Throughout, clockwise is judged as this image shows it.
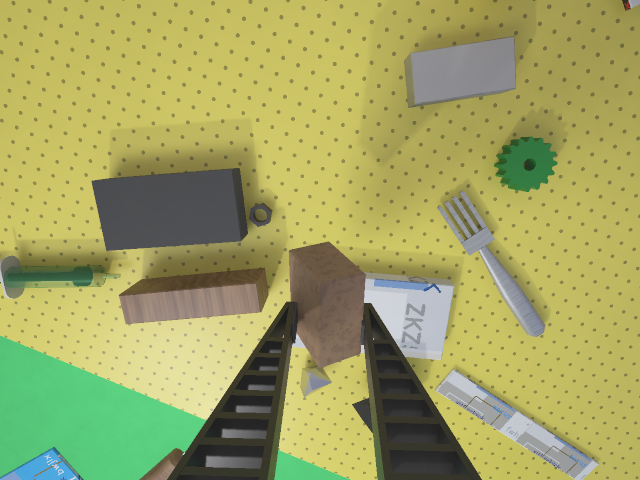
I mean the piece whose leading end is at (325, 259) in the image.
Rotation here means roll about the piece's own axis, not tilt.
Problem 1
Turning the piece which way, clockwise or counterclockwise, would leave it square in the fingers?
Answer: Clockwise
